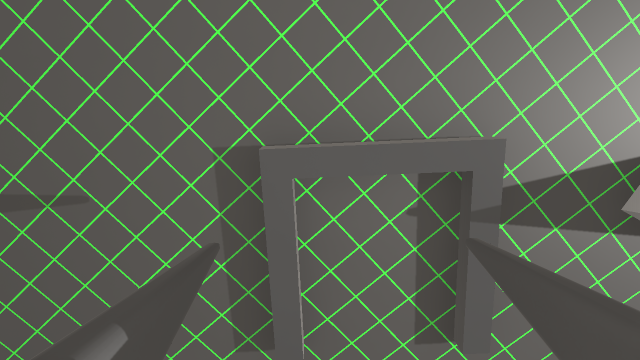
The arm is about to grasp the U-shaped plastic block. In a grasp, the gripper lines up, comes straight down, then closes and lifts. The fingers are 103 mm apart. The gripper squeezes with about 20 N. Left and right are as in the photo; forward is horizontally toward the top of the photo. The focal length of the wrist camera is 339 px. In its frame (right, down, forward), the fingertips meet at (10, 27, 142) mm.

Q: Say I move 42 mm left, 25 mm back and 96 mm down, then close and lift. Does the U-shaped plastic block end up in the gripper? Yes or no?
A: Yes
